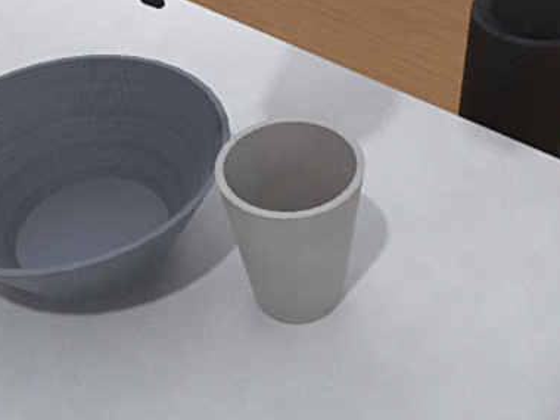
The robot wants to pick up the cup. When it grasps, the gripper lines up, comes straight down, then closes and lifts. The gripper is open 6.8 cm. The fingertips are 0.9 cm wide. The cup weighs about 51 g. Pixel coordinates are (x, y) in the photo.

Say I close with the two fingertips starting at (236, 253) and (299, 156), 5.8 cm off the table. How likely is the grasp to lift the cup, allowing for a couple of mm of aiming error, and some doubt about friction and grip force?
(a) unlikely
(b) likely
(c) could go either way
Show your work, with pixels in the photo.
Way in: clear.
The fingers overlap it by 2.8 cm from their tips.
Width at the pads: 6.2 cm
Once gripped, the pads press on it about 20° from head-on.
Weight: about 51 g
Center of mass: (294, 232), 1.2 cm horizontally from the middle of where it's gripped
The pads can hold that.
Answer: b
